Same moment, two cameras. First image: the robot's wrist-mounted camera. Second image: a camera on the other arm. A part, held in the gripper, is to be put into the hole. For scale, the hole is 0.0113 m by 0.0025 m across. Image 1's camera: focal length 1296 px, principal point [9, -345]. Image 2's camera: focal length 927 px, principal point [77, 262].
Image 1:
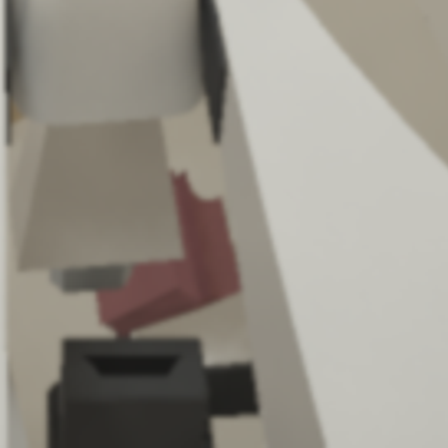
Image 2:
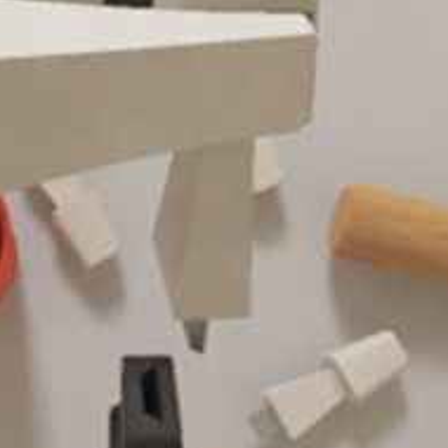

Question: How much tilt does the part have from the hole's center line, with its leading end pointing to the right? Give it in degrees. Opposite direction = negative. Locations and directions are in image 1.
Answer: 0

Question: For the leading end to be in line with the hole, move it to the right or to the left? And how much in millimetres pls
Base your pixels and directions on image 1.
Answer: 5.2 mm right

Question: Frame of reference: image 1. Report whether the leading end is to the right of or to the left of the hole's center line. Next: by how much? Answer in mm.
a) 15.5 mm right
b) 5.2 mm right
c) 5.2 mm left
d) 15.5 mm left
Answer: c

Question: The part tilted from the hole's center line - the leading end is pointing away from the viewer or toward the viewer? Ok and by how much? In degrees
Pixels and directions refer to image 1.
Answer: 2° toward

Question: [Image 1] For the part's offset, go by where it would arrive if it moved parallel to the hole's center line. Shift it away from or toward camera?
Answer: Toward

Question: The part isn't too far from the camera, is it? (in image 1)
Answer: Yes, it is.

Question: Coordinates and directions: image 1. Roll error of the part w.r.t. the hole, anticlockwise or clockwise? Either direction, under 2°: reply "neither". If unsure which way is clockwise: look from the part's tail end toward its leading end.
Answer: Anticlockwise

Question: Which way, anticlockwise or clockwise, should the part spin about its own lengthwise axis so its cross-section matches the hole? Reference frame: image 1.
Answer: Clockwise
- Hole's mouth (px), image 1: [133, 365]
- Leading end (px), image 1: [91, 285]
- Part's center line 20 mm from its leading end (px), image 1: [97, 158]
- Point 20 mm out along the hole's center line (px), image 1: [142, 249]
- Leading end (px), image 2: [190, 332]
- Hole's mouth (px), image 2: [150, 392]
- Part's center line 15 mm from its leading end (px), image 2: [203, 238]
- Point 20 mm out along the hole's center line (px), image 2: [158, 270]
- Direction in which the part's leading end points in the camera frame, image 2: [-0.03, 0.82, 0.58]
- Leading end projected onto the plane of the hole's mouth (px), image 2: [187, 369]
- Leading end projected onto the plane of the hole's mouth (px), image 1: [90, 321]

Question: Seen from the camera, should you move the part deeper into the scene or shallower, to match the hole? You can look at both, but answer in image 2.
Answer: Shallower
